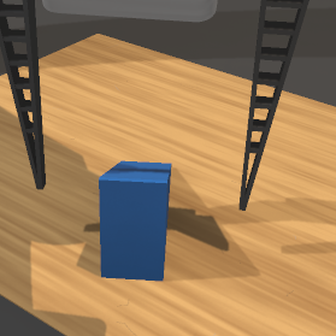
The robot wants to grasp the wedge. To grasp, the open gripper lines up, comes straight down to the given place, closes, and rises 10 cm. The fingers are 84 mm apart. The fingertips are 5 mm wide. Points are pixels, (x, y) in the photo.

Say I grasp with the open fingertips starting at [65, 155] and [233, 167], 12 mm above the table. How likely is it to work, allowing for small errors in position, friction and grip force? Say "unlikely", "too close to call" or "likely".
too close to call
